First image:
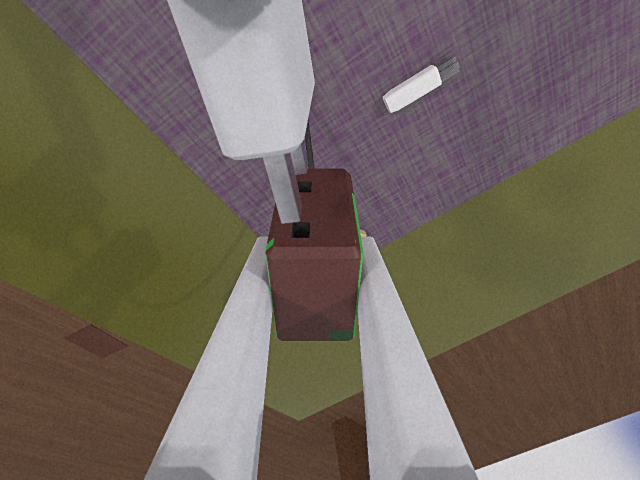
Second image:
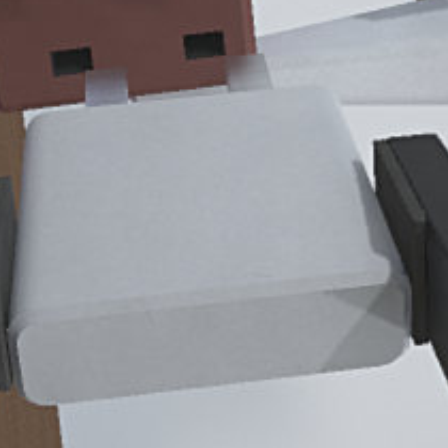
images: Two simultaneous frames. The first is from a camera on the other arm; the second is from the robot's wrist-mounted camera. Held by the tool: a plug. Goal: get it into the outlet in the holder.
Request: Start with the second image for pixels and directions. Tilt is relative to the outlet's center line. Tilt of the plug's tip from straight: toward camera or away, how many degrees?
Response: Toward, 9°

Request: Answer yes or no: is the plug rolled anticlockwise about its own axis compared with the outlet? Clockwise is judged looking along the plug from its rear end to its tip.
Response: no

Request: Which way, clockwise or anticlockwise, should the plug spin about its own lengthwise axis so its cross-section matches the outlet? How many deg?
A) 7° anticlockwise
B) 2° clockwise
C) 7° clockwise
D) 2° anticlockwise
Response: D

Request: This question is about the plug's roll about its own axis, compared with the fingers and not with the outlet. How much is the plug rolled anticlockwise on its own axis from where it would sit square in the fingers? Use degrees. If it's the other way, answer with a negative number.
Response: 0

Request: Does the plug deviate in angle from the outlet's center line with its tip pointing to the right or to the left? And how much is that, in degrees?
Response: left, 1°

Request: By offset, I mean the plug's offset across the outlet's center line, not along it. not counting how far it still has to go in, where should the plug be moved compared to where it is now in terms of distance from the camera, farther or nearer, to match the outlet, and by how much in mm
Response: nearer, 1 mm

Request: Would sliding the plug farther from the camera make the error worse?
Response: Yes
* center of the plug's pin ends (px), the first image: (297, 190)
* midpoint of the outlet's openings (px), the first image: (302, 206)
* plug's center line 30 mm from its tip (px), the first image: (265, 54)
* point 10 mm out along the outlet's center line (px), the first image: (301, 172)
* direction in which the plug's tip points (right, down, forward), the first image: [0.16, 0.78, 0.61]
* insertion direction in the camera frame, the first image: [0.00, 0.79, 0.61]
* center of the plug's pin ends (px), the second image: (175, 71)
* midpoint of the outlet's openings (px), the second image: (138, 53)
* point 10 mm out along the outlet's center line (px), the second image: (139, 75)
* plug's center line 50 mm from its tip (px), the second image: (205, 280)
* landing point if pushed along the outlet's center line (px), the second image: (173, 54)
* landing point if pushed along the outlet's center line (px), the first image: (298, 217)
